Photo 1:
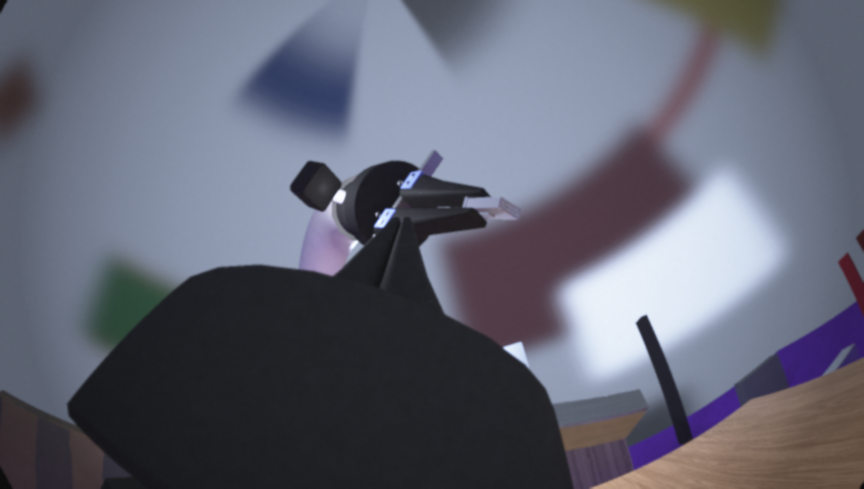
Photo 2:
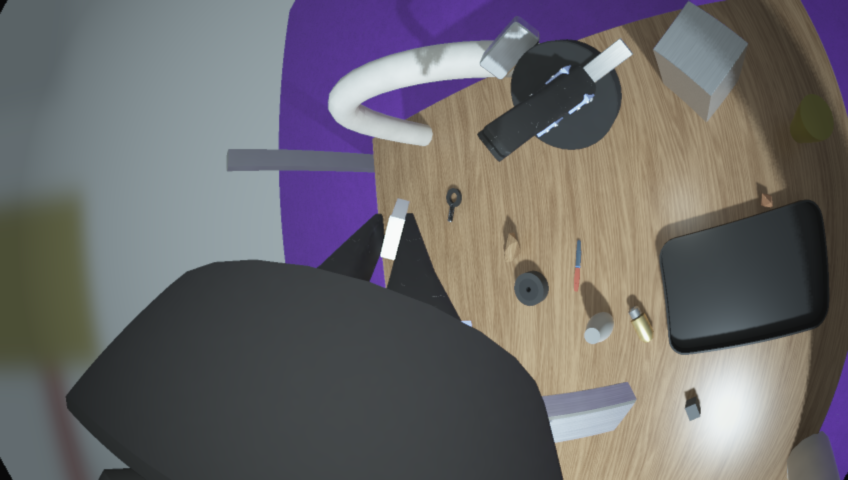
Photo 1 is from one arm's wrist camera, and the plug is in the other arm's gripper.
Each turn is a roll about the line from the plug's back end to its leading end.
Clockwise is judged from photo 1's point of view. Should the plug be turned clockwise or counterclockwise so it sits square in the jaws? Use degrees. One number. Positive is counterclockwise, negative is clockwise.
-16.9

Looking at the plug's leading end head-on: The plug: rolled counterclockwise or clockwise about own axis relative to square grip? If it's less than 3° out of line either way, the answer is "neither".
Counterclockwise

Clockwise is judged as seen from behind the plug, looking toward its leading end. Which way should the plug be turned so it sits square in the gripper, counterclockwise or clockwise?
Counterclockwise

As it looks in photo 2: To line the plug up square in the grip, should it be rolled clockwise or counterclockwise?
Counterclockwise
